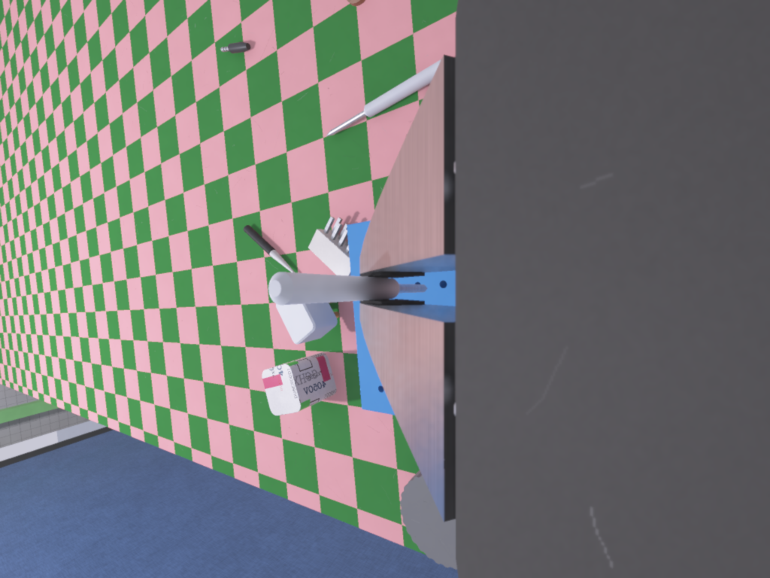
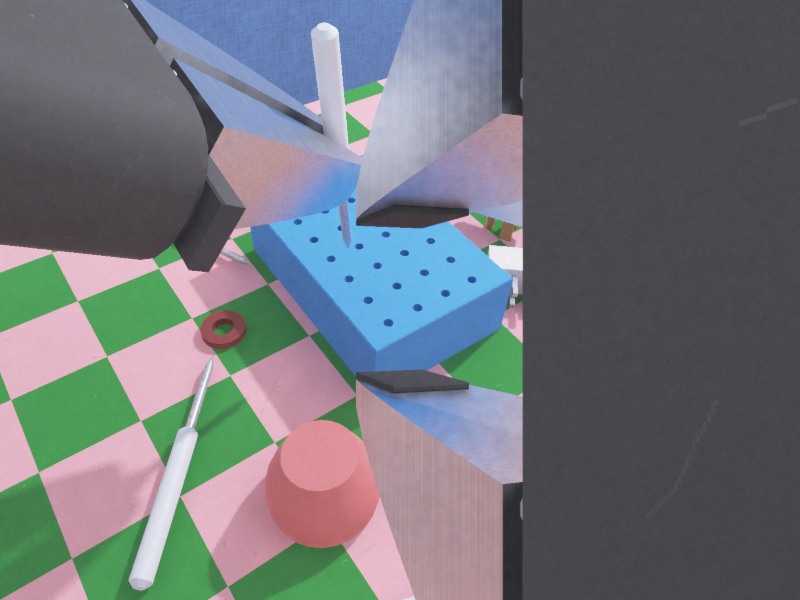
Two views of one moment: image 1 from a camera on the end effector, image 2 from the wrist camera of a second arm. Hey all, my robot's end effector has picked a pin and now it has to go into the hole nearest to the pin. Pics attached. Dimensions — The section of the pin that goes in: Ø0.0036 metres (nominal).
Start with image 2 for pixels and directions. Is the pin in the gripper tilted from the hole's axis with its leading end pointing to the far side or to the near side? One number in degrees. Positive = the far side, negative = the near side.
7

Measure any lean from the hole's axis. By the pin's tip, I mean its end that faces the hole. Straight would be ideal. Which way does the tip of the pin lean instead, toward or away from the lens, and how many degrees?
Away from the lens, 7°

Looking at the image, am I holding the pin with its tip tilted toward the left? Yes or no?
No

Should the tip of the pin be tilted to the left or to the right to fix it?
The tip should be tilted to the left.

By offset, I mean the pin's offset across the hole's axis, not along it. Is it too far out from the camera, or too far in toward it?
Too far out from the camera, 1 mm.

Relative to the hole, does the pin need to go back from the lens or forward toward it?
Forward toward the lens, 1 mm.
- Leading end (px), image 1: (427, 288)
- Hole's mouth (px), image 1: (443, 284)
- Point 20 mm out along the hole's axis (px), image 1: (424, 287)
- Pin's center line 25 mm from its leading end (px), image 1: (404, 288)
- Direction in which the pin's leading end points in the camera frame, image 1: [0.47, 0.00, 0.88]
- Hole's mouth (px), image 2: (349, 278)
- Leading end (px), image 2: (348, 248)
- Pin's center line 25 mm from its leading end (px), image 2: (343, 205)
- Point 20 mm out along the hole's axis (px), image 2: (348, 244)
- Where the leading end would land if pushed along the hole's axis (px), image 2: (348, 277)
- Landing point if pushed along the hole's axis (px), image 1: (442, 285)

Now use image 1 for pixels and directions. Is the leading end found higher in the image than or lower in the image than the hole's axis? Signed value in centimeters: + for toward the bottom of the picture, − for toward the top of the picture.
0.1
